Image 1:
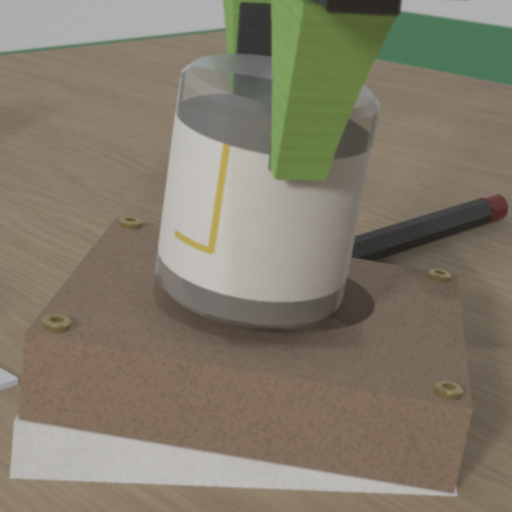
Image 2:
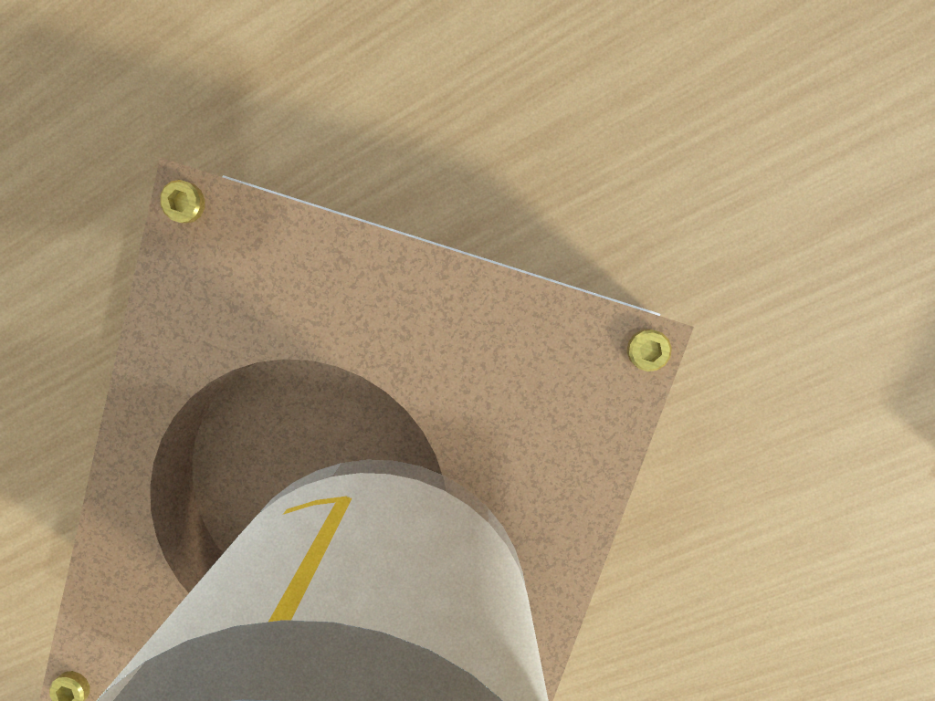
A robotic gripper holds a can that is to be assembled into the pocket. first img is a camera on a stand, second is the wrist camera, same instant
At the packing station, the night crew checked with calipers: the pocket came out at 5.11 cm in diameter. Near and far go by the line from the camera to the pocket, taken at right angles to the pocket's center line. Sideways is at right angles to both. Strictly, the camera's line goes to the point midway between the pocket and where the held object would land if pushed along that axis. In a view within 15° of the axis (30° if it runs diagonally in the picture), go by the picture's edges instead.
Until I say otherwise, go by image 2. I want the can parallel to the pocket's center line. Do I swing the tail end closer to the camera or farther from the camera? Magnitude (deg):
2 deg farther
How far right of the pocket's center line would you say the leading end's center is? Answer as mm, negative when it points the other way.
18.8
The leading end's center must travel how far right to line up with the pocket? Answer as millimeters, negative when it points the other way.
-18.8
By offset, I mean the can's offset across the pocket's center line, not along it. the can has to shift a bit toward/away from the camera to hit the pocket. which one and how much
toward, 2.5 mm
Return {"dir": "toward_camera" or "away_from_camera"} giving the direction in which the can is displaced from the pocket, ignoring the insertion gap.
{"dir": "away_from_camera"}
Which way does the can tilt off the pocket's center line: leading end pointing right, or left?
Left
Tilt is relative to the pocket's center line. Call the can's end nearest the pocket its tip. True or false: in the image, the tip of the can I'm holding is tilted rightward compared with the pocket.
False
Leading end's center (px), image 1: (248, 288)
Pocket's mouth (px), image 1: (278, 290)
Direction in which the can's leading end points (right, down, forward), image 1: [-0.17, 0.90, 0.39]
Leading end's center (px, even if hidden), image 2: (379, 595)
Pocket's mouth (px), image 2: (296, 508)
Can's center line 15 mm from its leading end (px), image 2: (363, 657)
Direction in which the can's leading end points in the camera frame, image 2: [0.00, -0.13, 0.99]
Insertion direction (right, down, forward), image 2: [0.06, -0.14, 0.99]
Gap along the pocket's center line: 6.0 mm
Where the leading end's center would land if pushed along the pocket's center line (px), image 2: (386, 575)
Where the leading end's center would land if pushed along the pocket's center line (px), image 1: (245, 311)
